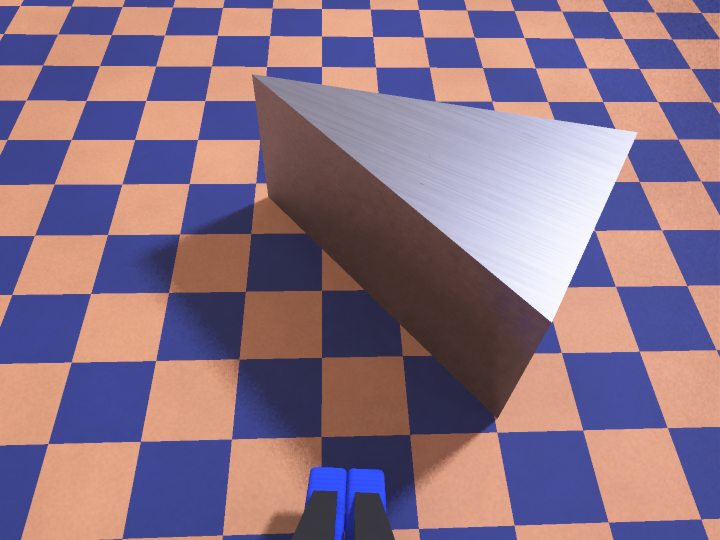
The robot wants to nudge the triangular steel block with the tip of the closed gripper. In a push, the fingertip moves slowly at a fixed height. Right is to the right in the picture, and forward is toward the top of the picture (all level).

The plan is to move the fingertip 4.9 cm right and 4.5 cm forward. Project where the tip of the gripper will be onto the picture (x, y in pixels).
[550, 298]

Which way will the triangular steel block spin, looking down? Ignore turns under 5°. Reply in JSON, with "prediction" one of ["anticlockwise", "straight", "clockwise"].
{"prediction": "anticlockwise"}
